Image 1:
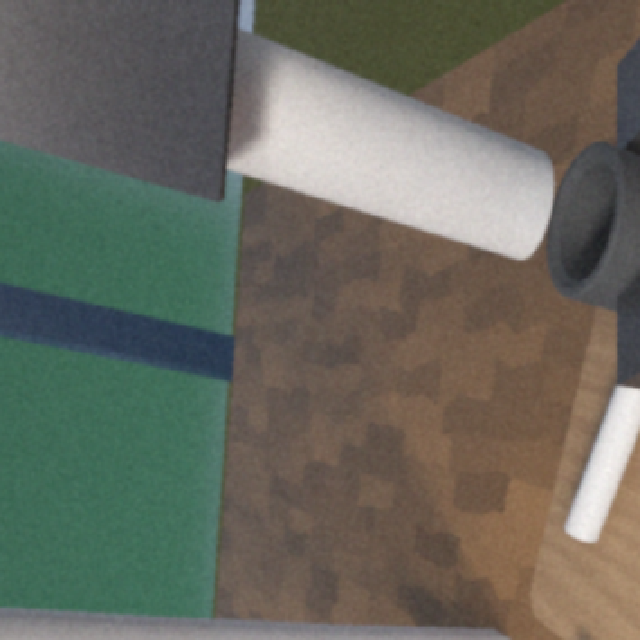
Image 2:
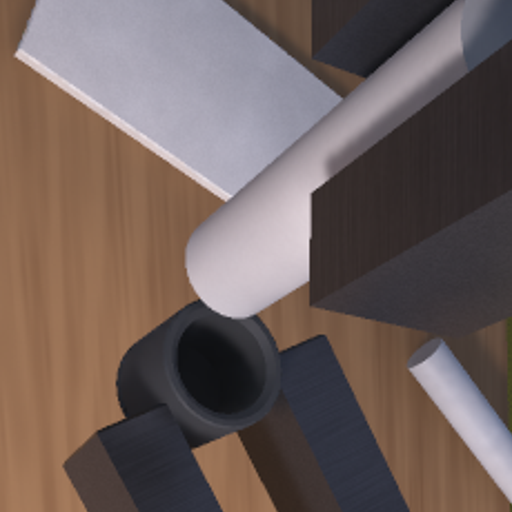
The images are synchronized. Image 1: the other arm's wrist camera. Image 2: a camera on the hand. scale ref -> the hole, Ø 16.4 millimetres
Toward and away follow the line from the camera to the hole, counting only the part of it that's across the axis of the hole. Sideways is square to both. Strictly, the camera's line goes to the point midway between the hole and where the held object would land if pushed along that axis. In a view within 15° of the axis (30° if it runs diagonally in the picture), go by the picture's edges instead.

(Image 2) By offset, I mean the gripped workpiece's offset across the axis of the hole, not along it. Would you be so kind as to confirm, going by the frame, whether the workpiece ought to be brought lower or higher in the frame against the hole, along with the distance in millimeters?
Lower, 11.9 mm
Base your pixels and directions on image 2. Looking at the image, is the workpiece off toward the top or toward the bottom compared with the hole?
It's off toward the top of the image.
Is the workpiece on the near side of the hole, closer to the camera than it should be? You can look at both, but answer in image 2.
No
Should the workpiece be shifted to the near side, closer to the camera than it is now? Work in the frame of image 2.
Yes
